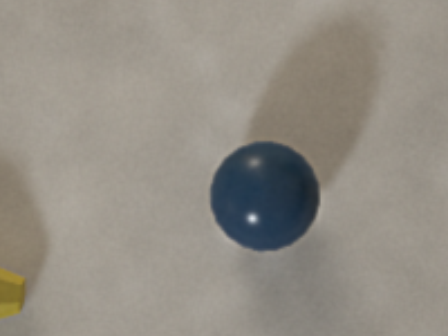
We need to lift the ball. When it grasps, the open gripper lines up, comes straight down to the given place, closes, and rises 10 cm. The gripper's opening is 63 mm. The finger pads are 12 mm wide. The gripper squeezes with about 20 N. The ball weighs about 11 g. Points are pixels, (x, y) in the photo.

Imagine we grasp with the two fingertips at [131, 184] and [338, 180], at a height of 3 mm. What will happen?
It's held firmly, and lifts cleanly.
